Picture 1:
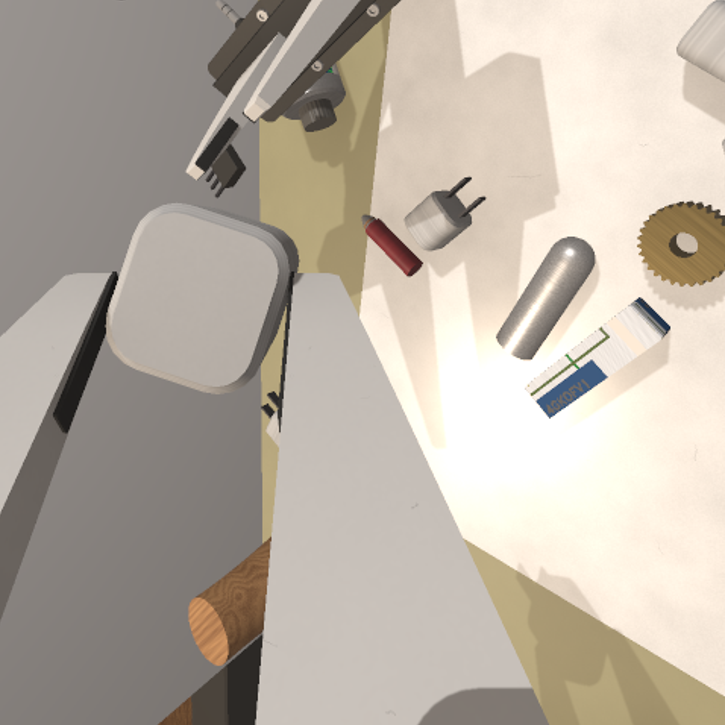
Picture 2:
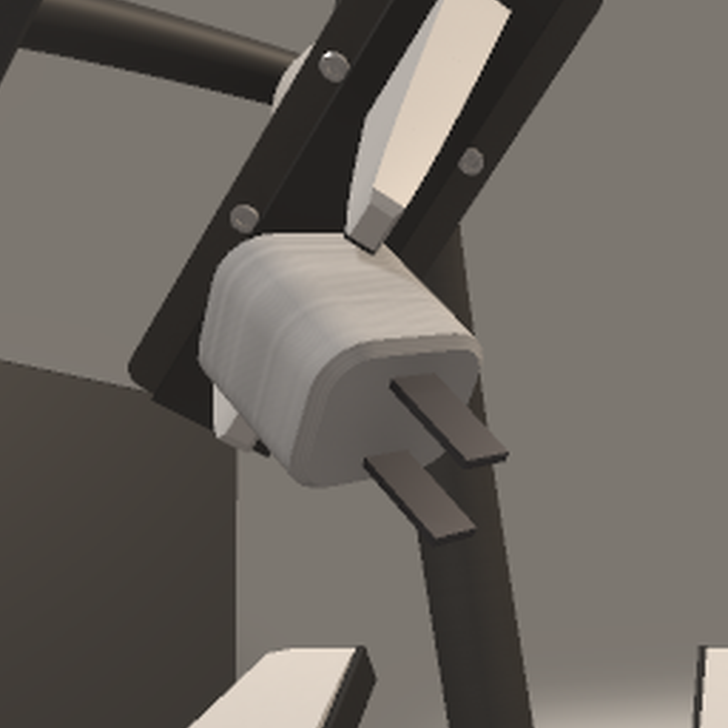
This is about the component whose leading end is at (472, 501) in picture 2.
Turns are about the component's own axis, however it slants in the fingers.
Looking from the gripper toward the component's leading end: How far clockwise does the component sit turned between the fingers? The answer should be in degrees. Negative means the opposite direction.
18
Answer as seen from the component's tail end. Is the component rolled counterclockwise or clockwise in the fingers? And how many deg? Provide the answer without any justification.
18° clockwise
